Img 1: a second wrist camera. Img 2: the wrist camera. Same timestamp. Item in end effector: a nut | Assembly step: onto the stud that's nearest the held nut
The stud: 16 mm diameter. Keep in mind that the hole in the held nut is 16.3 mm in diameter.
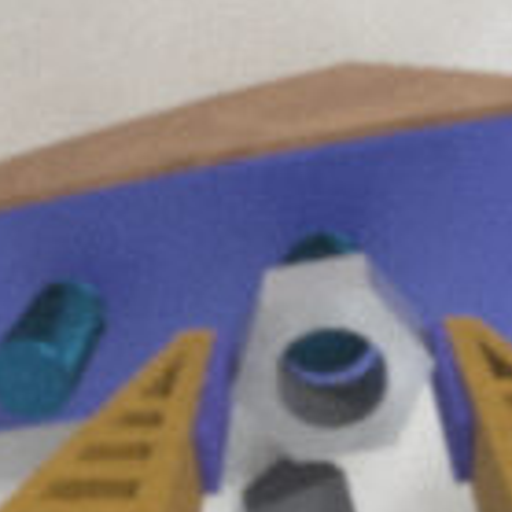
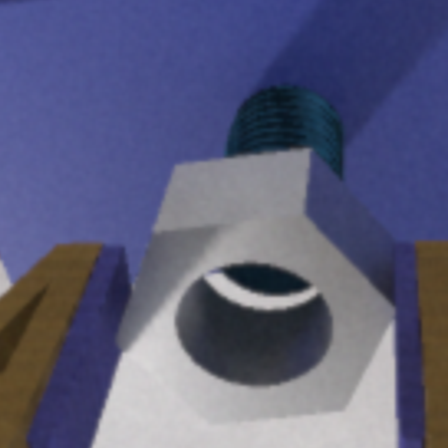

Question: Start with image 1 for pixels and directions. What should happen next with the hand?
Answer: Shift the nut 0.8 mm left. Then slide it straight on.
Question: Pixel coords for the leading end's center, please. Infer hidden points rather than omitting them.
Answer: (329, 337)
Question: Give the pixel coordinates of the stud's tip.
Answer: (324, 333)
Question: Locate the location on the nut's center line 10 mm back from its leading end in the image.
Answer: (331, 367)
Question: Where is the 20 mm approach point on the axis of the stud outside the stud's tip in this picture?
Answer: (324, 397)
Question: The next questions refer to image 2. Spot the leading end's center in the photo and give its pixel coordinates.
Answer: (266, 252)
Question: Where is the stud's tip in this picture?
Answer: (274, 245)
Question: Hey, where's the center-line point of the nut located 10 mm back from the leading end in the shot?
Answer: (257, 305)
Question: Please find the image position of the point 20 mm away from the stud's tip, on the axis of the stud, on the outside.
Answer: (260, 359)
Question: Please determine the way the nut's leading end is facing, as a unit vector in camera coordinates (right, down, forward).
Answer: [-0.02, -0.52, 0.85]
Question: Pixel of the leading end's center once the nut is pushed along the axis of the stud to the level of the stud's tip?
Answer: (267, 245)
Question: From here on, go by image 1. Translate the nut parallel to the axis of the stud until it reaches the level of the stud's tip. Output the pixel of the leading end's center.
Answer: (329, 333)
